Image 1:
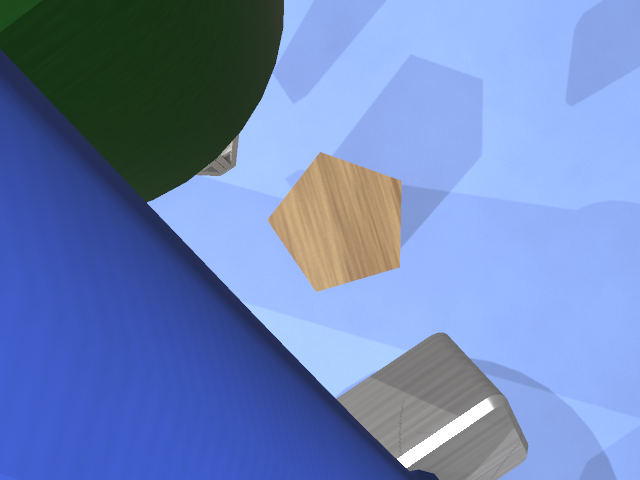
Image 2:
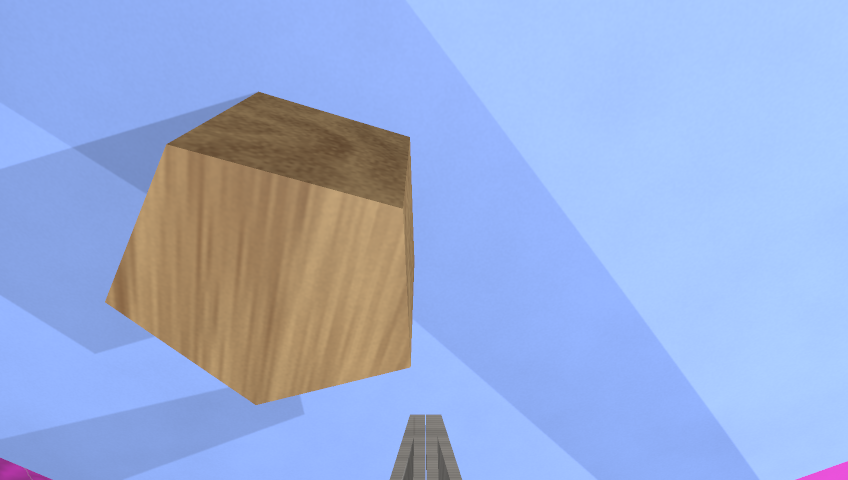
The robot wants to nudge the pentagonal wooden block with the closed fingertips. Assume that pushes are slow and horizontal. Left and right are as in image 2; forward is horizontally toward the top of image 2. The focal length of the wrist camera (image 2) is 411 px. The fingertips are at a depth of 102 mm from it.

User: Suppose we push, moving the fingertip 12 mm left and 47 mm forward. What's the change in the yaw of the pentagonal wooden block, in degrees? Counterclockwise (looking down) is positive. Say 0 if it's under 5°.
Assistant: 26

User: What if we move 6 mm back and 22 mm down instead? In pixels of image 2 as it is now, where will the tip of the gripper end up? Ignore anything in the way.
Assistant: (425, 382)

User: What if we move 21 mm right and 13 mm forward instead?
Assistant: (514, 400)
